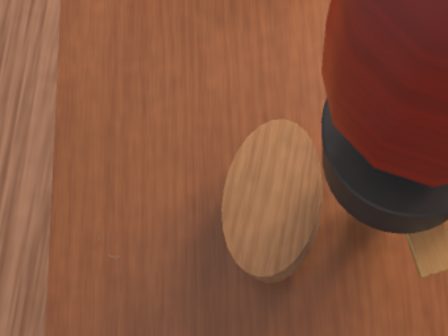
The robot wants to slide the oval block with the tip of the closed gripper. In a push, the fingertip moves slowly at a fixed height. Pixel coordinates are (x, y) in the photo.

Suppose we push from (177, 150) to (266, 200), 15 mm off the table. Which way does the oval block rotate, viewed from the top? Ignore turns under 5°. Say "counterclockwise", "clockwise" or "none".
none
